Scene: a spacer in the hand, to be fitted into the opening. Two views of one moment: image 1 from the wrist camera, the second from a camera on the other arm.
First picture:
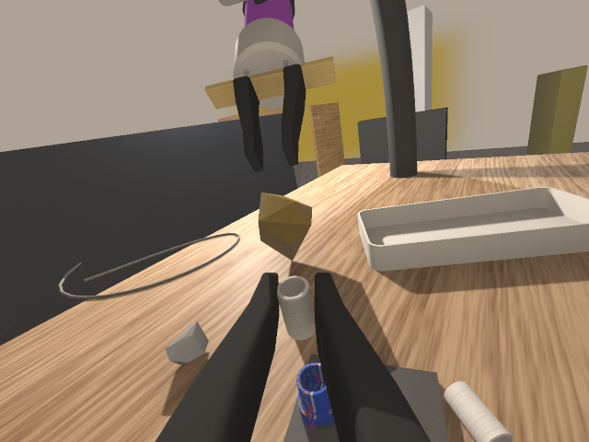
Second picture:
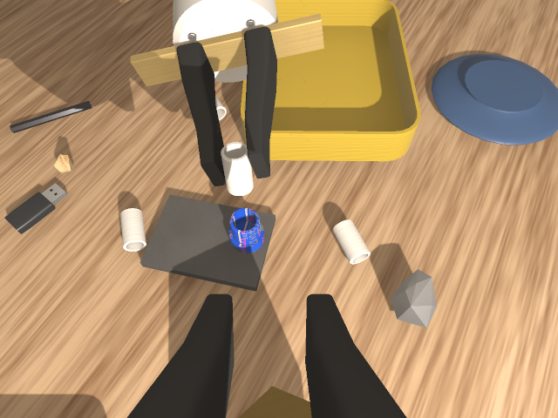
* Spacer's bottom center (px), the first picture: [301, 326]
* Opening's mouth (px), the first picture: [313, 377]
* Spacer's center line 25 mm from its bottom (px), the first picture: [292, 287]
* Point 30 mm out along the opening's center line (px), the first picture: [304, 333]
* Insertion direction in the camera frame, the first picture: [0.17, 0.92, 0.35]
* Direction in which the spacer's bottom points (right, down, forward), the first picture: [0.16, 0.86, 0.48]
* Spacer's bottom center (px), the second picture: [240, 186]
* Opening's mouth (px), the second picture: [244, 220]
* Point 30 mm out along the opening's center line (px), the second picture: [240, 192]
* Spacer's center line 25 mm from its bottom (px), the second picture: [235, 151]
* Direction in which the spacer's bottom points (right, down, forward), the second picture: [0.04, 0.65, 0.76]
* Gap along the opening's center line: 35.0 mm
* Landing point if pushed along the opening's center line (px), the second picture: [245, 219]
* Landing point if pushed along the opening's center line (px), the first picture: [313, 379]
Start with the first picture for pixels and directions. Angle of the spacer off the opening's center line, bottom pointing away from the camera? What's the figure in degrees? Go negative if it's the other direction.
8
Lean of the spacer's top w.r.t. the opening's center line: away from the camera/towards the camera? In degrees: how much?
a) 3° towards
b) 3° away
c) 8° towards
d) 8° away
c
